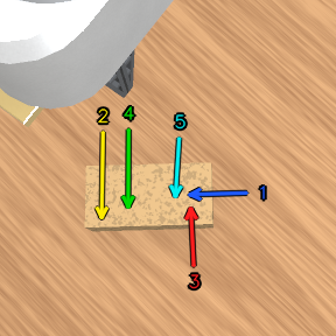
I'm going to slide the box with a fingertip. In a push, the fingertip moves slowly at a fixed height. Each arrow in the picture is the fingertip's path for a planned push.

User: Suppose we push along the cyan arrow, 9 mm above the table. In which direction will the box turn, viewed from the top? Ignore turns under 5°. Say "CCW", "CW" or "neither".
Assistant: CW
